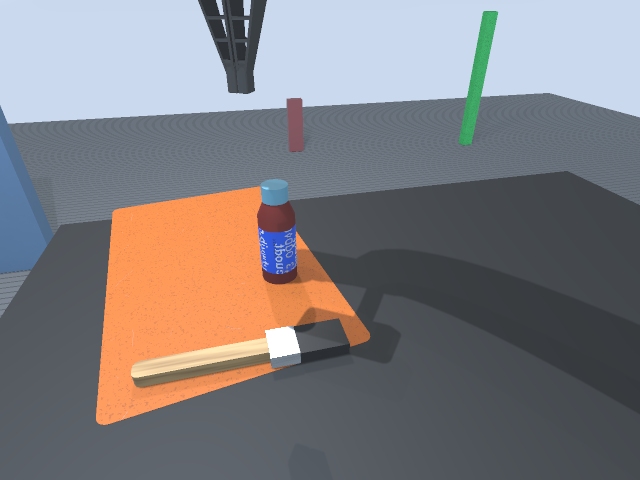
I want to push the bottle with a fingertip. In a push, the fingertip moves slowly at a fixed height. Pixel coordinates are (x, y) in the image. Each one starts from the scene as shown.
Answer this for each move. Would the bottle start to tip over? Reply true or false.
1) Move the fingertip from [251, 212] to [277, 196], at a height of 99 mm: true
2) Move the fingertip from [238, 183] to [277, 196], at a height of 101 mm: true
